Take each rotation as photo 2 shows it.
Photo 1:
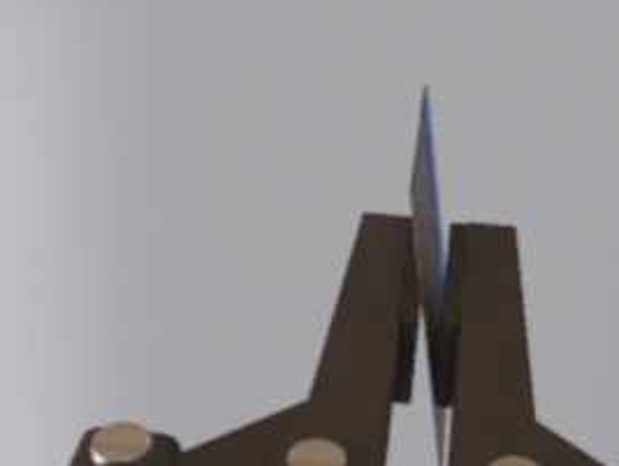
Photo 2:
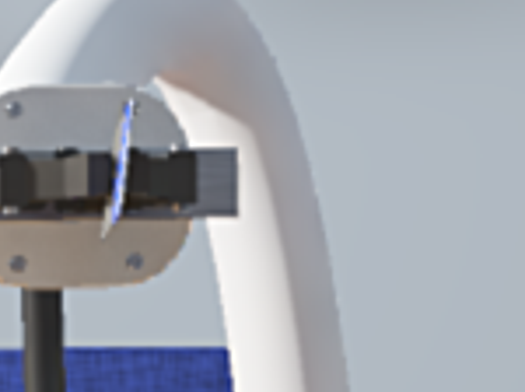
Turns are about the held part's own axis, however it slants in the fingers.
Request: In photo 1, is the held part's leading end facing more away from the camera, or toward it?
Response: Away

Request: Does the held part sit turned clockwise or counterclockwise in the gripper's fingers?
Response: Clockwise

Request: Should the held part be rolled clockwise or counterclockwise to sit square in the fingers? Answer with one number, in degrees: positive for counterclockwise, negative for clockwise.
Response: 10
